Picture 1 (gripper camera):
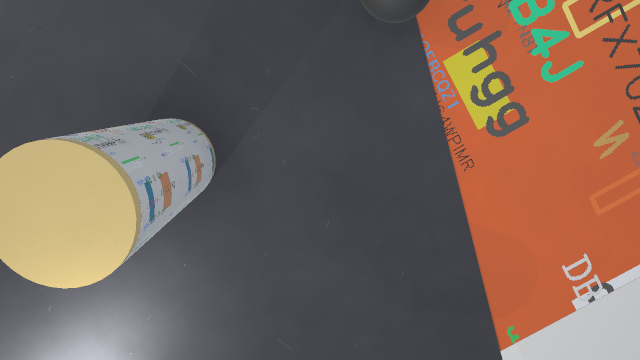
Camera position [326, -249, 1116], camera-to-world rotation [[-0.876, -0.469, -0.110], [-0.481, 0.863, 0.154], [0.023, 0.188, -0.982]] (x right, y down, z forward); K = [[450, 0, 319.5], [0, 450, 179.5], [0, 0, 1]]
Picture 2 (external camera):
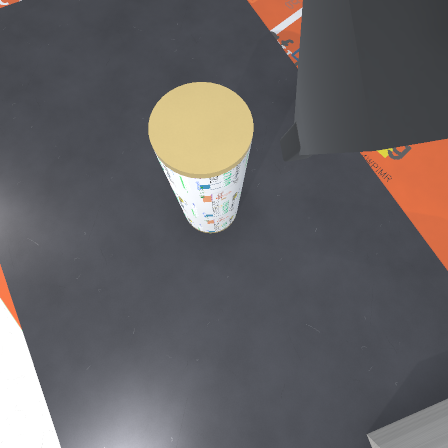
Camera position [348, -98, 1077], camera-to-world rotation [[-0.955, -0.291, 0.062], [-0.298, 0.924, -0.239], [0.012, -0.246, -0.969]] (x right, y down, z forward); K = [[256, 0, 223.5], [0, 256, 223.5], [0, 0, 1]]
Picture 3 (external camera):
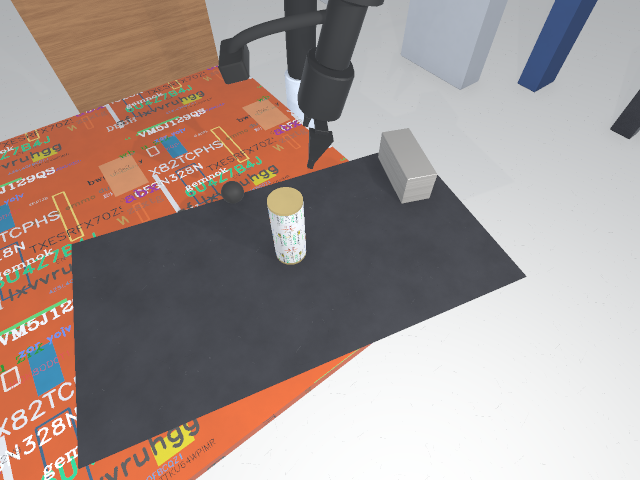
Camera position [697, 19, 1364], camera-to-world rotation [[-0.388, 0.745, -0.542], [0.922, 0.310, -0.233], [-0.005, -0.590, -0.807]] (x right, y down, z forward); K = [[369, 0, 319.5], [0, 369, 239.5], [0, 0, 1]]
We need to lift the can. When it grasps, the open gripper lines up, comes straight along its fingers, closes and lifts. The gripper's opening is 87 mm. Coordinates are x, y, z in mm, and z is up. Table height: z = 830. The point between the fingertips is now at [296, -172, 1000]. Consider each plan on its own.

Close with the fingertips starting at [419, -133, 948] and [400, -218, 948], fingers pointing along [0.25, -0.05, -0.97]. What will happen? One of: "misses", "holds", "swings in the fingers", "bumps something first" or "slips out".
slips out

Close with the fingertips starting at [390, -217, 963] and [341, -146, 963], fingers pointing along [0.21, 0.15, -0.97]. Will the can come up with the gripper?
No.

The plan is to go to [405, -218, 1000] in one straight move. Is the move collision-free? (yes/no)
yes

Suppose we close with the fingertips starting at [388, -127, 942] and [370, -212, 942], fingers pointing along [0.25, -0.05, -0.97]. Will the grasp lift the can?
Yes

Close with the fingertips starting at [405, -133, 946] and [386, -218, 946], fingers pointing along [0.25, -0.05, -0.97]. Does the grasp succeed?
Yes.

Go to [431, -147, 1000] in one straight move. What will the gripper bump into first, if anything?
Nothing

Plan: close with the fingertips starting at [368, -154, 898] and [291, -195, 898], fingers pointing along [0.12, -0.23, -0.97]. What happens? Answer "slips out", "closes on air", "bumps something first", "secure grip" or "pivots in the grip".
bumps something first

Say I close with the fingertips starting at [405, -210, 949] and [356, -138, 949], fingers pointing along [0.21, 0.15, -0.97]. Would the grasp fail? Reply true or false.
false

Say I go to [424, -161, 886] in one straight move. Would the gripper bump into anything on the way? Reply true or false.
true

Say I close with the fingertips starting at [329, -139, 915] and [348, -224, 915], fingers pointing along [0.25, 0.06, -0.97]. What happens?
The fingers miss it, and close on air.

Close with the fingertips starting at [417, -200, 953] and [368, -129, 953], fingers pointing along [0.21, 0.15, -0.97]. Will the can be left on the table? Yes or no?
No

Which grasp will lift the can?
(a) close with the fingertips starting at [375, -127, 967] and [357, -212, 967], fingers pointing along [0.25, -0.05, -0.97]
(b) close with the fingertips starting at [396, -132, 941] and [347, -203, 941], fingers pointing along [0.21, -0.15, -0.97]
(b)

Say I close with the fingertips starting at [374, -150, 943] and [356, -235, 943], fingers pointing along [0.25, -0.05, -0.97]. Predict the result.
A finger hits the can on the way in.

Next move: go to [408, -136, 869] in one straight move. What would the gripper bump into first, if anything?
The can
